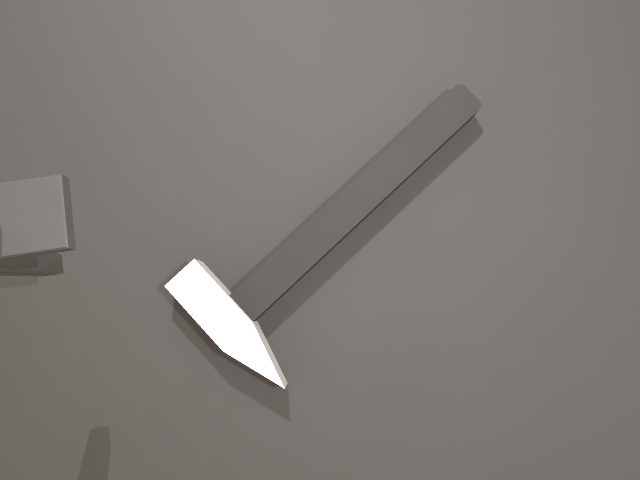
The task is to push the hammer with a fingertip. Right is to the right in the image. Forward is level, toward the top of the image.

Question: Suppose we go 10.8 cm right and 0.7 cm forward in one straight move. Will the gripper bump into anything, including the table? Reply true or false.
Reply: false
